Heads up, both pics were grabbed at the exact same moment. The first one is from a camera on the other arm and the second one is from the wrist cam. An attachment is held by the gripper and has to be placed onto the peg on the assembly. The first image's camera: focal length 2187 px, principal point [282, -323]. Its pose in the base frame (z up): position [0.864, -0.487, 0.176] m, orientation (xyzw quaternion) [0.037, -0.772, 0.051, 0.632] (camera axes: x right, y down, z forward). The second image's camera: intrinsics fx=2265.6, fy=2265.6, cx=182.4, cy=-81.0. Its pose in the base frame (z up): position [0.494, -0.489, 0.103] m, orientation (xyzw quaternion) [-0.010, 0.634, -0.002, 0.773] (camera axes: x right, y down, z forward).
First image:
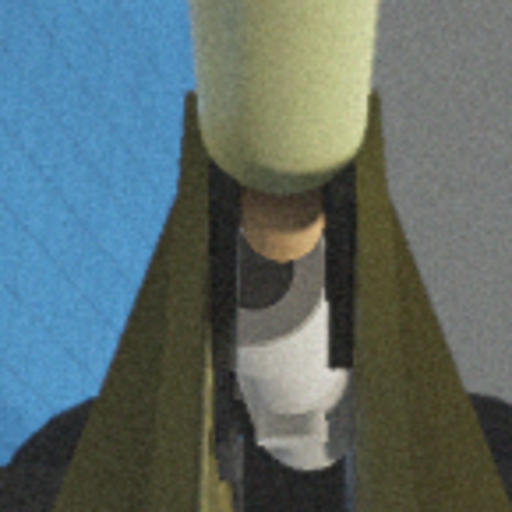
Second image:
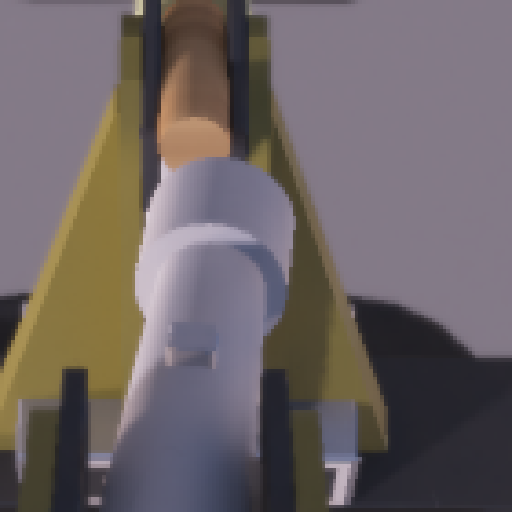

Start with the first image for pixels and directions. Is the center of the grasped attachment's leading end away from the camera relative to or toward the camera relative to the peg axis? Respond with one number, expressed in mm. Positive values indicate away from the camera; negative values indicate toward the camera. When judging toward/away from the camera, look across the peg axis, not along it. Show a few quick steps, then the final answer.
Leading end at [254, 270], peg at [282, 221]
Gap along the axis ≈ 9.7 mm
Pushed straight on, it lands at [253, 234]
Its miss has a component of 13.1 px toward the camera
Scale that way ≈ 12.52 px/mm
Offset = 13.1 / 12.52 = 1.0 mm
So: -1.0

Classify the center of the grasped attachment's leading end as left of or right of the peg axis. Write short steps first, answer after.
Leading end at [254, 270], peg at [282, 221]
Gap along the axis ≈ 9.7 mm
Pushed straight on, it lands at [253, 234]
Its miss has a component of 29.5 px left
Scale that way ≈ 12.79 px/mm
Offset = 29.5 / 12.79 = 2.3 mm
So: Left

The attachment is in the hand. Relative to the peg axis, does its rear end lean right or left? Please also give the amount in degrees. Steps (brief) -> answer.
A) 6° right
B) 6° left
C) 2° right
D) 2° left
Leading end at [254, 270]
50 mm back along its center line: [307, 409]
If it were straight, that would be at [259, 411]
The difference has a component of 47.7 px right
At about 9.87 px/mm, that's 47.7 / 9.87 = 4.8 mm
Its rear end leans asin(4.8 / 50) = 6° that way, so its leading end points left
So: A

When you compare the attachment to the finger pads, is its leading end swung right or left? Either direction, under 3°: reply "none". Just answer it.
Left

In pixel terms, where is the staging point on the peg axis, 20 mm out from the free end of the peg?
[282, 291]

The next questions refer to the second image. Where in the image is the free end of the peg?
[194, 148]

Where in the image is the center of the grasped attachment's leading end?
[221, 218]

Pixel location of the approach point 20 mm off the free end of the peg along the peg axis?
[195, 275]

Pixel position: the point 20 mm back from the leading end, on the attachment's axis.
[200, 356]

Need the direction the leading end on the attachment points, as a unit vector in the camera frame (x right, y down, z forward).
[0.10, -0.42, 0.90]

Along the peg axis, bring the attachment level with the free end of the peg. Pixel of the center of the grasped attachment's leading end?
[220, 159]
